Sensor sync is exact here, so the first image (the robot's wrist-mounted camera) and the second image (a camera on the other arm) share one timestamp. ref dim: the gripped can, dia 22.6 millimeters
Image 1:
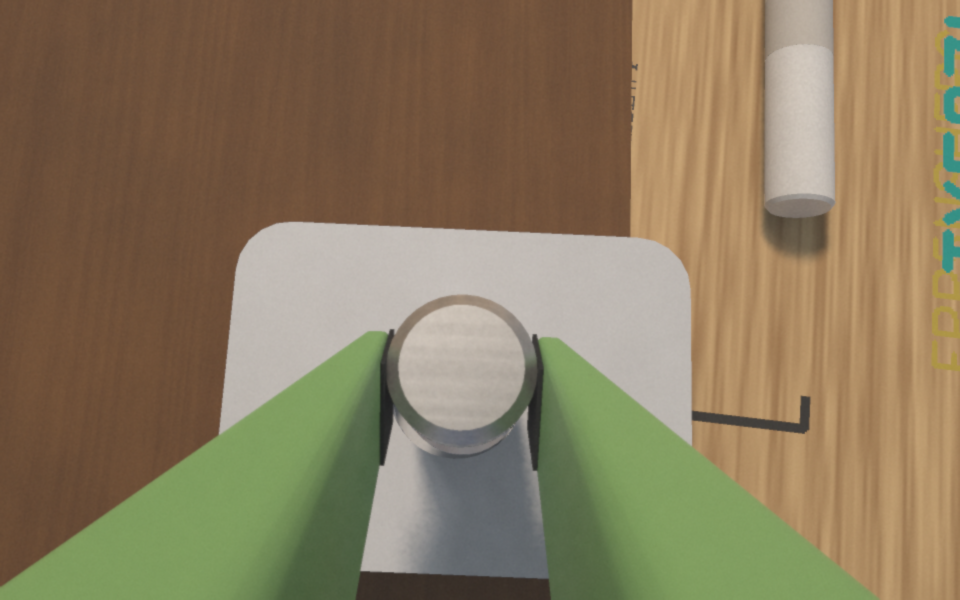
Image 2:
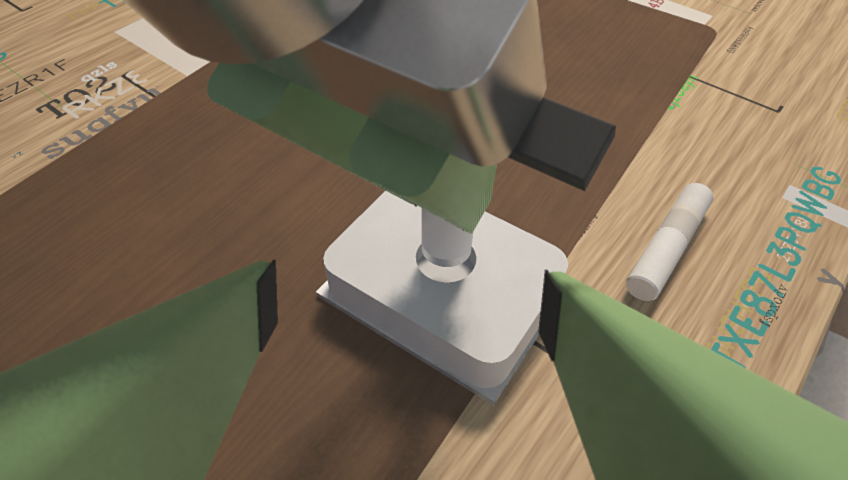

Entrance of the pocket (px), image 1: [456, 390]
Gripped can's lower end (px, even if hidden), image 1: [462, 398]
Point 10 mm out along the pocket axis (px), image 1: [456, 385]
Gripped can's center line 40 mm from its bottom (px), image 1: [461, 374]
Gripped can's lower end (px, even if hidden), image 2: [446, 249]
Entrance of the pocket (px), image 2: [446, 257]
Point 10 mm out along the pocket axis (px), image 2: [446, 244]
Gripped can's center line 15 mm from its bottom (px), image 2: [447, 228]
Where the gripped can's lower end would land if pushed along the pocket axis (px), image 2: [445, 262]
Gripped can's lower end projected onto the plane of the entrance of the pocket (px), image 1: [462, 402]

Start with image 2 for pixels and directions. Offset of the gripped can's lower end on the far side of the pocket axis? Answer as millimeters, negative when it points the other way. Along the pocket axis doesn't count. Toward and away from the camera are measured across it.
-2.8

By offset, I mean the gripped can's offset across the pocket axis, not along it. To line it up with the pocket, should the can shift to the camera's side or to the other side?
the other side

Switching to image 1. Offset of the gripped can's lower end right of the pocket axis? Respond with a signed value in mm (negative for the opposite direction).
1.2

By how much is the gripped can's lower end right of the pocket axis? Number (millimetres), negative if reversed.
1.2
